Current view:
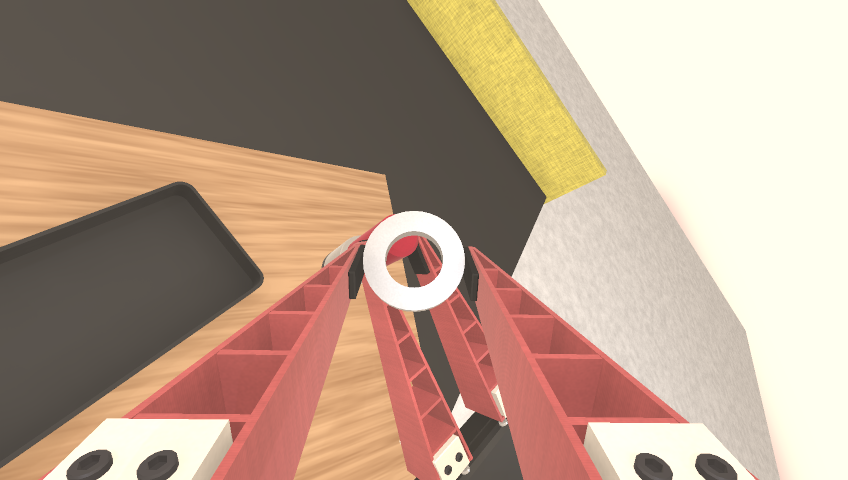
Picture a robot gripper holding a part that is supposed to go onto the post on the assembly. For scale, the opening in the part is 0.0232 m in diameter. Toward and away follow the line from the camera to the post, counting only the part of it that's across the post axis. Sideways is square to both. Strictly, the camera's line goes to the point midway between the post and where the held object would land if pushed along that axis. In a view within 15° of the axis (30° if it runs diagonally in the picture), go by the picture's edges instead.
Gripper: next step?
Swing the part's rear end 13° down in the image and 27° farther from the camera, pivoting on its leading end. Shift the part 13 mm up in the image and 9 mm farther from the camera. Then slide it straight on.

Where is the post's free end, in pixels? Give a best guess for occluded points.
(401, 233)

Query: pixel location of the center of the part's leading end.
(414, 262)

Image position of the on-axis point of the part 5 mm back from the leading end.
(414, 259)

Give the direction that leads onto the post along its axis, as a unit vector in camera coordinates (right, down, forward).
[-0.52, 0.27, 0.81]

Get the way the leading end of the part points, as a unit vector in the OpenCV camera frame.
[-0.03, 0.28, 0.96]

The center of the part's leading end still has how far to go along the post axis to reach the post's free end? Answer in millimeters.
12 mm

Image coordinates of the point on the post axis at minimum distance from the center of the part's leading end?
(414, 225)

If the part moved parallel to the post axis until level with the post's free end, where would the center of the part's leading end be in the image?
(400, 268)
